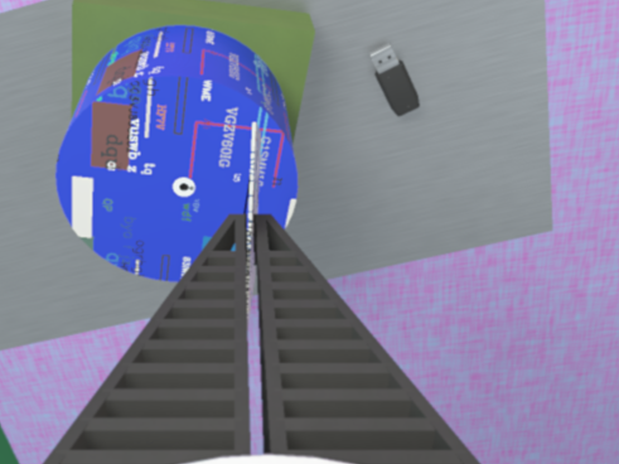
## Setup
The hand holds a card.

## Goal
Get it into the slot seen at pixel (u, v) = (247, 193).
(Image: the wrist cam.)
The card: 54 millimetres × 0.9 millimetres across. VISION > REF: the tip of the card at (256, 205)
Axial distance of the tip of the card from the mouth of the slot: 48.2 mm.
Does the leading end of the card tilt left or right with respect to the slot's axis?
Right

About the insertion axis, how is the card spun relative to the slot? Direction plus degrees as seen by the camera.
CCW 6°

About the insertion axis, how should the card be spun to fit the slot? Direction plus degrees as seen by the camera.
CW 6°

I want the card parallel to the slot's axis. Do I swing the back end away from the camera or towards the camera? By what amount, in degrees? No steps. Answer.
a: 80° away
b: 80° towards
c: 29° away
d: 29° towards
c

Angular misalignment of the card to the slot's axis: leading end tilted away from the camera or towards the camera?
Away

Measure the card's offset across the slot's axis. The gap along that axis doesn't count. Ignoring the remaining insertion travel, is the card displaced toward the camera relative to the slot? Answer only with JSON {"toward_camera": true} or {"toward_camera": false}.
{"toward_camera": true}
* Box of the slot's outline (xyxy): [238, 142, 257, 240]
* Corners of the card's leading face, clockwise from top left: (258, 136), (261, 136), (255, 273), (252, 273)
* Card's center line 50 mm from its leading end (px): (253, 217)
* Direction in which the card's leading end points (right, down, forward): [0.05, -0.05, 1.00]
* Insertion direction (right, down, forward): [-0.01, -0.53, 0.85]
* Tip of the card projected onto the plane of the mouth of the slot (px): (252, 144)
